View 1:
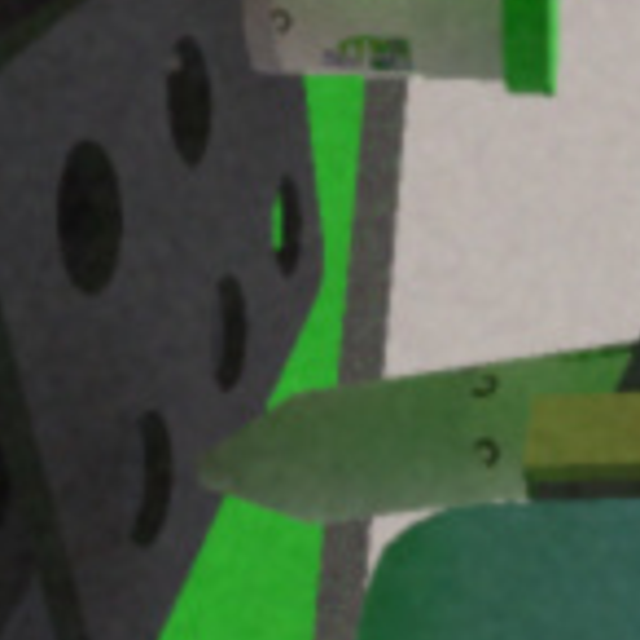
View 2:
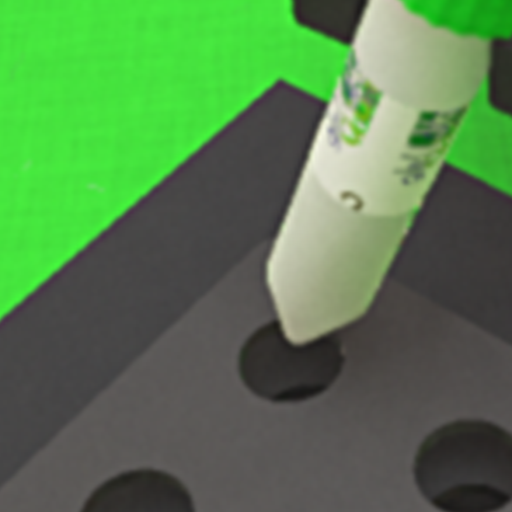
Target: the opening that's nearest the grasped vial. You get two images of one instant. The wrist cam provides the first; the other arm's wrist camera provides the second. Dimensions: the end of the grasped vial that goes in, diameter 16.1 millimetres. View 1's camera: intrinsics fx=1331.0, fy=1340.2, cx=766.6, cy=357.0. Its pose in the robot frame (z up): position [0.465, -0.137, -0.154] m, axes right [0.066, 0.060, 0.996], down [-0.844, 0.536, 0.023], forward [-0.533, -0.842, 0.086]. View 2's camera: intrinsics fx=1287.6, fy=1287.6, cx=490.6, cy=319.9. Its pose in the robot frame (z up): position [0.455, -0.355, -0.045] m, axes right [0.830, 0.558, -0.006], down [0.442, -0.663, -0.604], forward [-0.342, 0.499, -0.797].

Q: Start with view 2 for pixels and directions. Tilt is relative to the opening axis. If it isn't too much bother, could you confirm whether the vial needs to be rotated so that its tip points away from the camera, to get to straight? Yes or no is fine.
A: No
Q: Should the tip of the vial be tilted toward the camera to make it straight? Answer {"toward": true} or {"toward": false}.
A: {"toward": true}
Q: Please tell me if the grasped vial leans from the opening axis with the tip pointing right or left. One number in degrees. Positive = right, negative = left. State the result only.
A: -20.3
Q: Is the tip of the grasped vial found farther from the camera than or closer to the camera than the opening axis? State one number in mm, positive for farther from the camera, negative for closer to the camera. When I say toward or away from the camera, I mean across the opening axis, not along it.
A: -1.0
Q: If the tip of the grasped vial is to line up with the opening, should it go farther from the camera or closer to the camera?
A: farther
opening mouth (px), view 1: [148, 479]
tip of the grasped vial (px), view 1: [207, 471]
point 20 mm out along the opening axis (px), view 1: [312, 481]
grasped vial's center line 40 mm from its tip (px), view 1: [501, 431]
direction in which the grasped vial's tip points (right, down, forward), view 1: [-0.96, 0.14, 0.24]
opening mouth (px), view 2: [291, 358]
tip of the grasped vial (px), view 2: [297, 332]
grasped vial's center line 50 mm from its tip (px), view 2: [392, 120]
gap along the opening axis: 7.7 mm
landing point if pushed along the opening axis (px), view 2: [303, 360]
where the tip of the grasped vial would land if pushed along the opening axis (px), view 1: [143, 470]
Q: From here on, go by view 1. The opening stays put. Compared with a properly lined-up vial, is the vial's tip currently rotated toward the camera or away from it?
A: The tip is rotated 20.0° away from the camera.
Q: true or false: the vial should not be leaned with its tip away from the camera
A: true
